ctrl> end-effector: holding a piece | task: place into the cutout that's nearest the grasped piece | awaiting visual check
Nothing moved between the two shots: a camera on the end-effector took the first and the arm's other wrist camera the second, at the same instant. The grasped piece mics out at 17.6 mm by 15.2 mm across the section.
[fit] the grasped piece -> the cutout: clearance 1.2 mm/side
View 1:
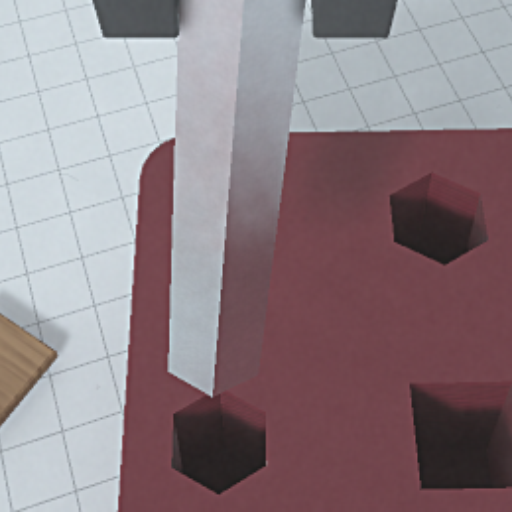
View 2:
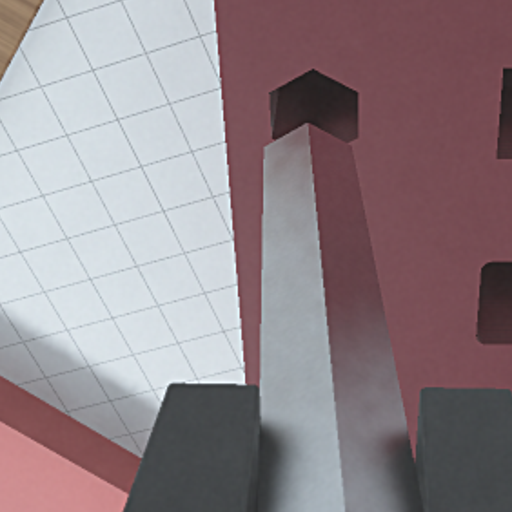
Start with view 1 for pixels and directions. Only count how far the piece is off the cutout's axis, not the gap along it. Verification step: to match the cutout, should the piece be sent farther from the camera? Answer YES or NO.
NO

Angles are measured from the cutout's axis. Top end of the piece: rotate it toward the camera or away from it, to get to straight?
Toward

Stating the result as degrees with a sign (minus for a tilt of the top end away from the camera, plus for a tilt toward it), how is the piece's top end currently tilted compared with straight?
-7°

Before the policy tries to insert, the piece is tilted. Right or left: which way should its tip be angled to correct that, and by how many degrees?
Right, 5 degrees

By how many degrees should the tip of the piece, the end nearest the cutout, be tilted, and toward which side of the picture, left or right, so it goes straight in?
5° to the right

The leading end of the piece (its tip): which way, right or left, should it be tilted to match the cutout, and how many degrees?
Right, 5°
